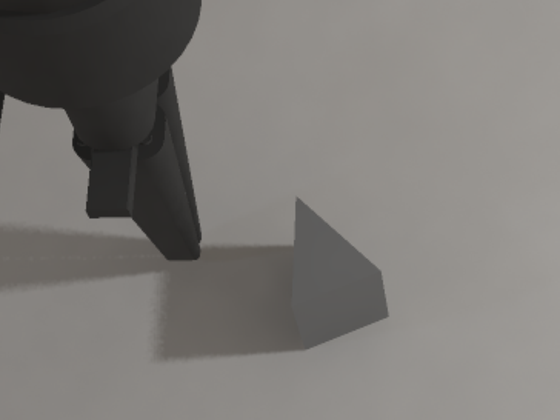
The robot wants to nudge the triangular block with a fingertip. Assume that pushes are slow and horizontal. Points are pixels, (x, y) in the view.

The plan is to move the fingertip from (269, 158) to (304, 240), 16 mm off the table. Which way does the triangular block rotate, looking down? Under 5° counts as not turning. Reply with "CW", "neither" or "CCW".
neither
